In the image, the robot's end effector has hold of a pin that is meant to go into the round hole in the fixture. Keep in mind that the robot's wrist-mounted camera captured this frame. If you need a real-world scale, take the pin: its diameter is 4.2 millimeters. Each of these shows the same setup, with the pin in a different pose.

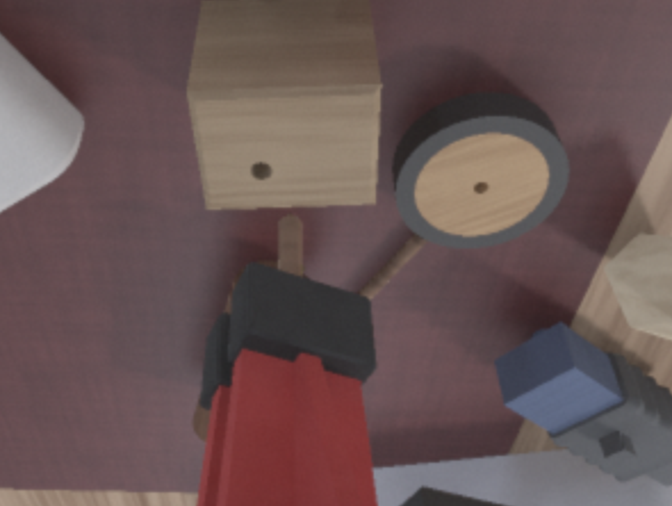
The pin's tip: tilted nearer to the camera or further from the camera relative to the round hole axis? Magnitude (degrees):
0 deg
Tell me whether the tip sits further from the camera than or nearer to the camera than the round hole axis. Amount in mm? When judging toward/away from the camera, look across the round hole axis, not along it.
further, 1.5 mm
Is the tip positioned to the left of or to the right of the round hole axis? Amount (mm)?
right, 5.9 mm
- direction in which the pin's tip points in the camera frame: [0.00, -0.73, 0.68]
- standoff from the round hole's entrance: 11.2 mm

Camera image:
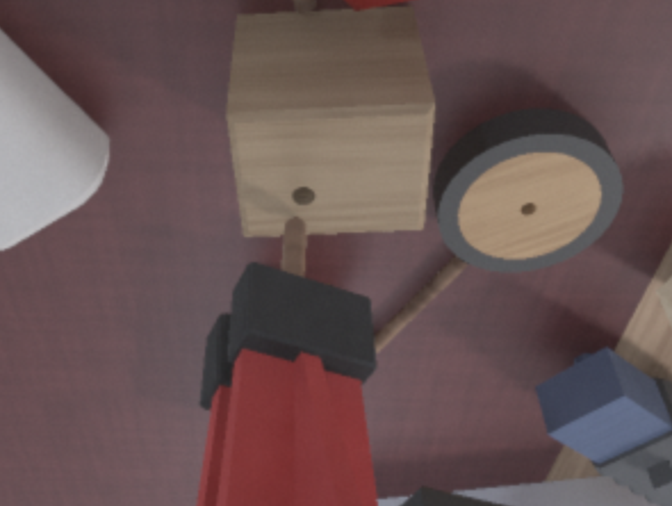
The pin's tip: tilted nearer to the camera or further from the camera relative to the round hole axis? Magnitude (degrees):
further, 1 deg
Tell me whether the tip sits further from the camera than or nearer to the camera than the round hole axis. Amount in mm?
further, 5.2 mm
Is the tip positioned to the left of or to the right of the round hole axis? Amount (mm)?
left, 1.4 mm
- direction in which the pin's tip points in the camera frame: [0.04, -0.72, 0.70]
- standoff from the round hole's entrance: 0.2 mm

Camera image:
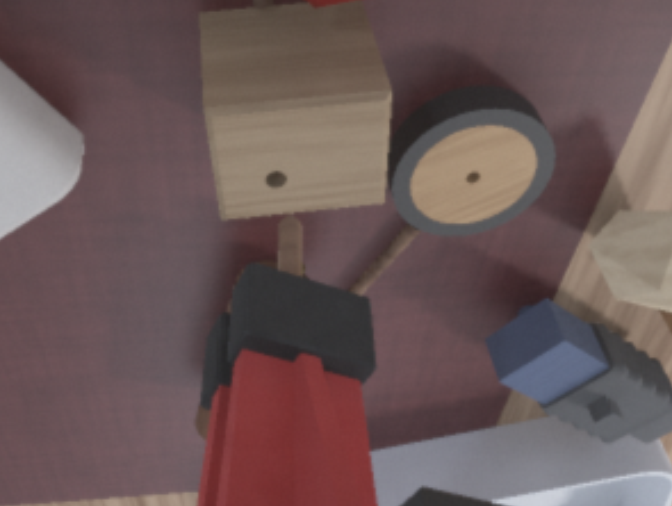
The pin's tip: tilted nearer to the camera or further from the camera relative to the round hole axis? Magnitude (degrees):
further, 3 deg
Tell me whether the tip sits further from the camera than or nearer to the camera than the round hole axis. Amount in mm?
nearer, 1.5 mm
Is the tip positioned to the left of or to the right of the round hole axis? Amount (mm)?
right, 1.7 mm
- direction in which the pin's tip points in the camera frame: [0.00, -0.72, 0.69]
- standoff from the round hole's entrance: 13.0 mm

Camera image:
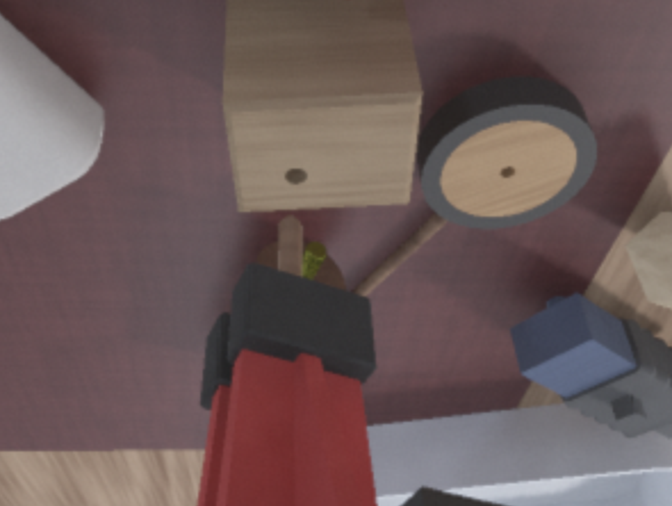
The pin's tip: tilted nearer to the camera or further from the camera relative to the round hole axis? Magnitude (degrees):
further, 7 deg
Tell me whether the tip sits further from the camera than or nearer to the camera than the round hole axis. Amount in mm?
further, 2.0 mm
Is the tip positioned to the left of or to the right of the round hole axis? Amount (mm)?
left, 1.5 mm
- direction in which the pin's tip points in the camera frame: [0.00, -0.72, 0.69]
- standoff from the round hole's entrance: 8.9 mm

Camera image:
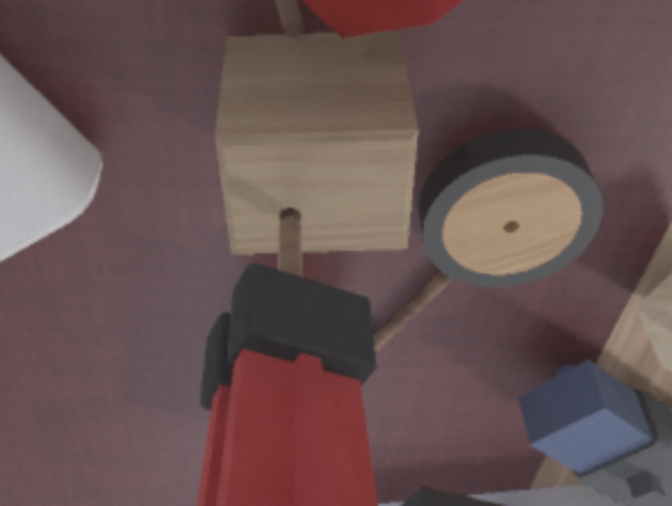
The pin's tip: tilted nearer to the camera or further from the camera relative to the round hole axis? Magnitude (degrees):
0 deg
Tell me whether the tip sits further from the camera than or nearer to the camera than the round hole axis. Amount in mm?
0.0 mm
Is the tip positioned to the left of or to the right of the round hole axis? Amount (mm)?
0.0 mm
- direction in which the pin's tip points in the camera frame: [0.00, -0.72, 0.69]
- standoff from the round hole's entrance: 0.2 mm

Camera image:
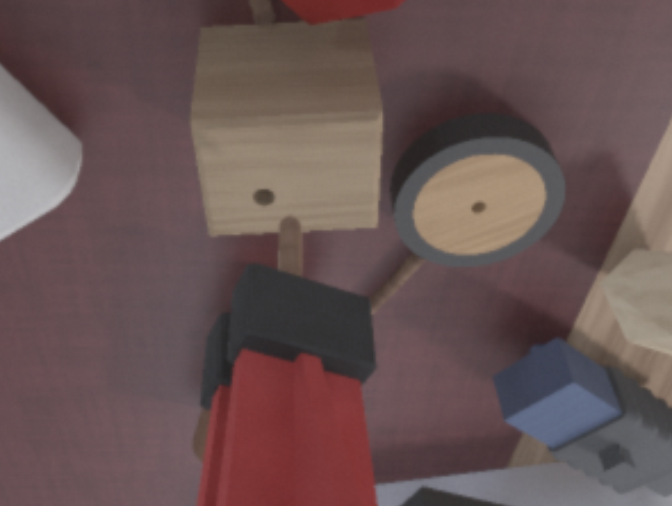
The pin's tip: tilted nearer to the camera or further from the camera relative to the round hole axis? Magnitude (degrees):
0 deg
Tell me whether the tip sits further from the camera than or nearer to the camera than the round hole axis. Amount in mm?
nearer, 1.7 mm
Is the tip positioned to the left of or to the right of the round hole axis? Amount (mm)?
right, 5.0 mm
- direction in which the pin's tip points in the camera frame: [0.00, -0.72, 0.69]
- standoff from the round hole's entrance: 8.0 mm

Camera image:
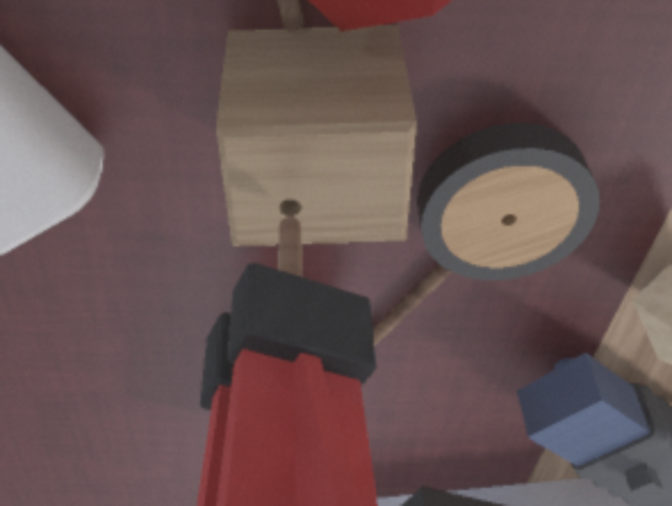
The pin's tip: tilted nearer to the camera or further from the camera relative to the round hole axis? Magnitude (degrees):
0 deg
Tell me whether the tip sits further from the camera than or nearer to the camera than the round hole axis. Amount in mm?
nearer, 0.1 mm
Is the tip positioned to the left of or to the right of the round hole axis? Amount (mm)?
0.0 mm
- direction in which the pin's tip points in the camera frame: [0.00, -0.72, 0.69]
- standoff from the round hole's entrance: 2.8 mm

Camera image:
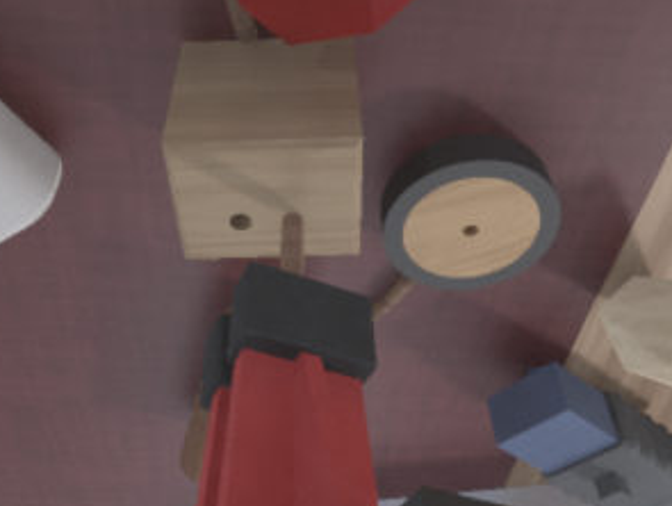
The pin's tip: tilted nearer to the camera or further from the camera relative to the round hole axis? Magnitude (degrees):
nearer, 2 deg
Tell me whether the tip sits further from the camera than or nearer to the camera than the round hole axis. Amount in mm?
nearer, 3.5 mm
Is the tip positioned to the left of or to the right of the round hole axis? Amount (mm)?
right, 10.0 mm
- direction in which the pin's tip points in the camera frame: [0.02, -0.75, 0.66]
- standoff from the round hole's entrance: 0.2 mm
